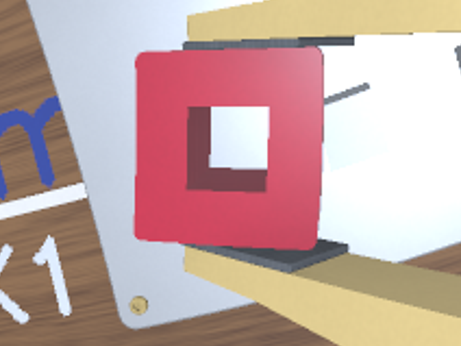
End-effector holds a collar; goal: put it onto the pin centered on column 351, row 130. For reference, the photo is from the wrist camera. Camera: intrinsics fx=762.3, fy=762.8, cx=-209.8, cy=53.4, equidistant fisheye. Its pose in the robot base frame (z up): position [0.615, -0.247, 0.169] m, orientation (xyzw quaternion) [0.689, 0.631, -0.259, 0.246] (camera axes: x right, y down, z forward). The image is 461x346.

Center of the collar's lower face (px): (244, 132)
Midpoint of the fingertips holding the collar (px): (214, 140)
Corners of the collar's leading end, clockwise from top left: (166, 50), (323, 46), (319, 217), (165, 211)
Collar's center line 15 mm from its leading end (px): (232, 143)
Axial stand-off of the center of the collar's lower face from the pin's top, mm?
Hard to tell when looking along the axis: probably 0 to 7 mm. A side view would help.
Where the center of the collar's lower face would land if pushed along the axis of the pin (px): (247, 129)
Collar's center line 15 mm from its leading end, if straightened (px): (230, 143)
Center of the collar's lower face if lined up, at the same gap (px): (351, 133)
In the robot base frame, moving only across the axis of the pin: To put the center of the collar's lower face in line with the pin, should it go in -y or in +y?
+y
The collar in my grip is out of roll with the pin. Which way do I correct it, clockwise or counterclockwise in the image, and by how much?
Counterclockwise, by 18°.
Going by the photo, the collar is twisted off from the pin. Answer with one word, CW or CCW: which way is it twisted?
CW
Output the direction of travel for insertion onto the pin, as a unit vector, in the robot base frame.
[0.00, 0.00, -1.00]
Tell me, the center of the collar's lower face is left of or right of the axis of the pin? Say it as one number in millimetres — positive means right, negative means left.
-18.1
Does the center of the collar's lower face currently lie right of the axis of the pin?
No
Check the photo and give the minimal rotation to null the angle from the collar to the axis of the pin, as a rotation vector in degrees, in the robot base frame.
[1, 0, 0]
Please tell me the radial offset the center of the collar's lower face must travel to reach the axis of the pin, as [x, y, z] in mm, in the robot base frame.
[1.2, 18.0, 0.0]
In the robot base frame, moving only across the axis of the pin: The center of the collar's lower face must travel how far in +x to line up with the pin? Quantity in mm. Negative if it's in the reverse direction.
1.2
